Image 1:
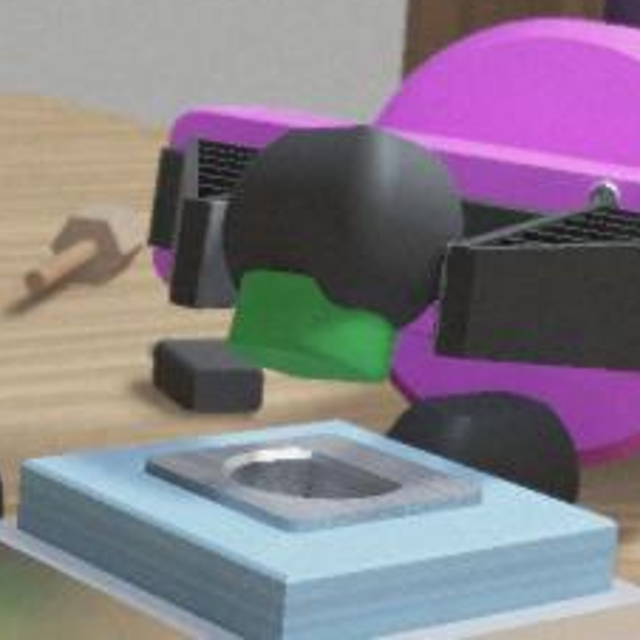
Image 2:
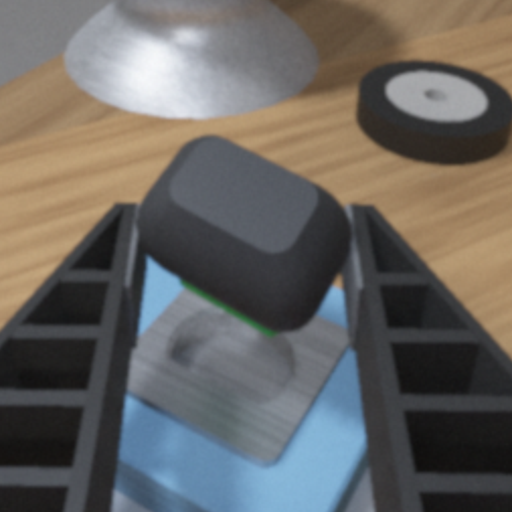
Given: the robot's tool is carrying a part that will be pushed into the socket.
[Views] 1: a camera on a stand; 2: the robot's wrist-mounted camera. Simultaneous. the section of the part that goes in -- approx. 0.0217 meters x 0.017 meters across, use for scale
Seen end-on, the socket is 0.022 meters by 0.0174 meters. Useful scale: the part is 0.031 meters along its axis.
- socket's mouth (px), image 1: [314, 473]
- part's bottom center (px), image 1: [306, 368]
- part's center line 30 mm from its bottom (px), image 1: [362, 147]
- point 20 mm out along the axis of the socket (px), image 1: [325, 321]
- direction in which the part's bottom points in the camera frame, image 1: [-0.24, 0.92, -0.30]
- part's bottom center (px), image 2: [243, 283]
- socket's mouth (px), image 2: [233, 352]
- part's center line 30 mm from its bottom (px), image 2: [243, 194]
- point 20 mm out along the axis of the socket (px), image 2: [237, 265]
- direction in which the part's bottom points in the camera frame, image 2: [0.02, 0.62, 0.79]
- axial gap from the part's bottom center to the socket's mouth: 14.1 mm
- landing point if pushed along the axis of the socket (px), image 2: [240, 342]
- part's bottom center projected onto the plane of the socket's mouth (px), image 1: [298, 476]

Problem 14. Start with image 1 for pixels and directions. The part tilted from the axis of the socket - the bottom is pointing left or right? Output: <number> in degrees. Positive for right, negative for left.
-10

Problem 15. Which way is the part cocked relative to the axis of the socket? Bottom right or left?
left

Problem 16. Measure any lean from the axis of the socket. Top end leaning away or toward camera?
away

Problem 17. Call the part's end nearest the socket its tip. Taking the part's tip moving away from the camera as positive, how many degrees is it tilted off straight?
-21°

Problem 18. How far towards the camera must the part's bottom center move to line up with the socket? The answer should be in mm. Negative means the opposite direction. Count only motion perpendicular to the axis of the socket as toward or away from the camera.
-1.8

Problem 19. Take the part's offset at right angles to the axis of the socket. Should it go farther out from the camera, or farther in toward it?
Farther out from the camera, 1.8 mm.

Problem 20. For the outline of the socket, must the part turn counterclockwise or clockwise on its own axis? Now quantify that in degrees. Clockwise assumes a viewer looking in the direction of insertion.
0°

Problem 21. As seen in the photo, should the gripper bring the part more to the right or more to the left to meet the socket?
It should bring it more to the right.

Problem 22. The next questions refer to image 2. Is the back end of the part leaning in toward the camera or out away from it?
toward

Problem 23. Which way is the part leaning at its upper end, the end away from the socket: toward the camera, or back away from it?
Toward the camera
